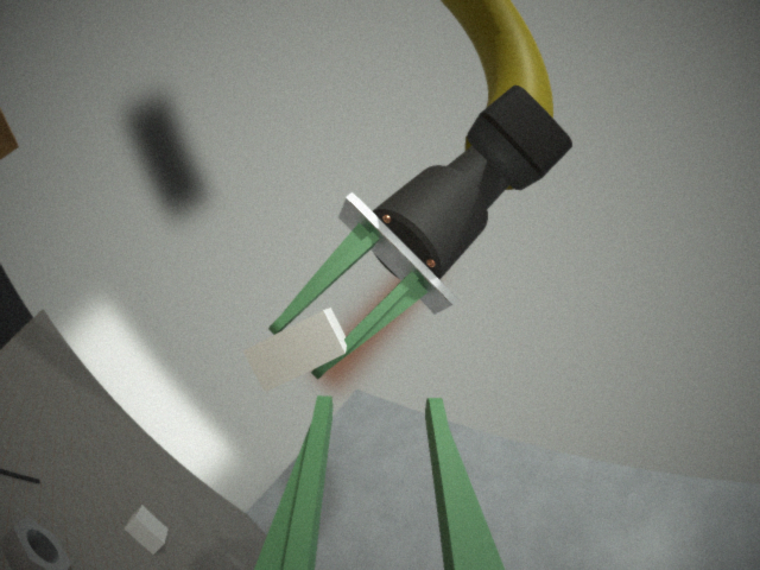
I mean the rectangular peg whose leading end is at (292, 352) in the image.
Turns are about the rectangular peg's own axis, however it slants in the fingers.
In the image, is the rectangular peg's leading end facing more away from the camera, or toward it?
toward

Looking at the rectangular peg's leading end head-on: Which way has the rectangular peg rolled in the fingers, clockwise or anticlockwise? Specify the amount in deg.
clockwise, 17.9°

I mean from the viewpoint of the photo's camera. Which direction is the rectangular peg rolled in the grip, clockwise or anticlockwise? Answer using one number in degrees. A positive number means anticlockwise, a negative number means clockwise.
-17.9

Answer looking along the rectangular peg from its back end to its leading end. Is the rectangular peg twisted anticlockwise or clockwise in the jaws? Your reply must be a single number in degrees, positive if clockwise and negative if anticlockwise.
-17.9

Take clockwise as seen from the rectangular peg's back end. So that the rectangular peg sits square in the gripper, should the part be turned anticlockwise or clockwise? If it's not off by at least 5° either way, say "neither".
clockwise
